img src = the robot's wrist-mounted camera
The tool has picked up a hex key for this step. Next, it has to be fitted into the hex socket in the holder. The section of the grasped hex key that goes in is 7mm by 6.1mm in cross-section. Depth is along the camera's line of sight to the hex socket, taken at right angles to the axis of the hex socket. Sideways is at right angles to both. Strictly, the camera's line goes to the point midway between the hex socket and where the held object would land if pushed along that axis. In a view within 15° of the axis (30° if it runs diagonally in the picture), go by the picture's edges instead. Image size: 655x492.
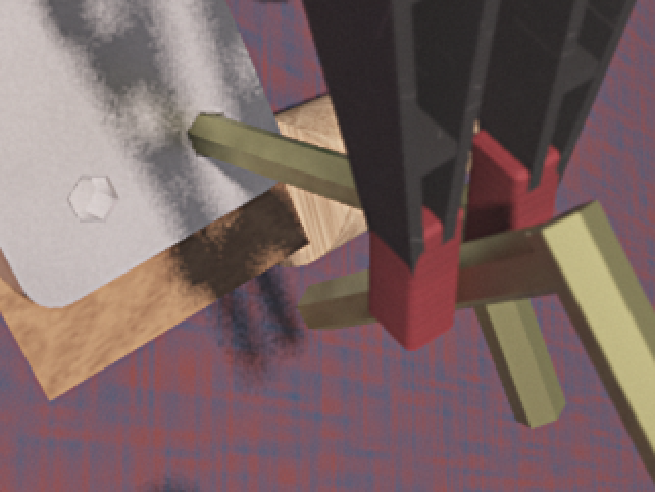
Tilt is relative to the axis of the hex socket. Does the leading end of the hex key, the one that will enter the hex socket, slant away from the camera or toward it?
away

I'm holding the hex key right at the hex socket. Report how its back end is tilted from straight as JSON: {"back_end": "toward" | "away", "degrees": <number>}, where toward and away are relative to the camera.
{"back_end": "toward", "degrees": 19}

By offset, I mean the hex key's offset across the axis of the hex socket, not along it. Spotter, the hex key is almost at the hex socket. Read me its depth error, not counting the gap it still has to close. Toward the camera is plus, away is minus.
-17.5 mm

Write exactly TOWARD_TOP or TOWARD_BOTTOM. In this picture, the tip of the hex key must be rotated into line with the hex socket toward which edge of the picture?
TOWARD_TOP
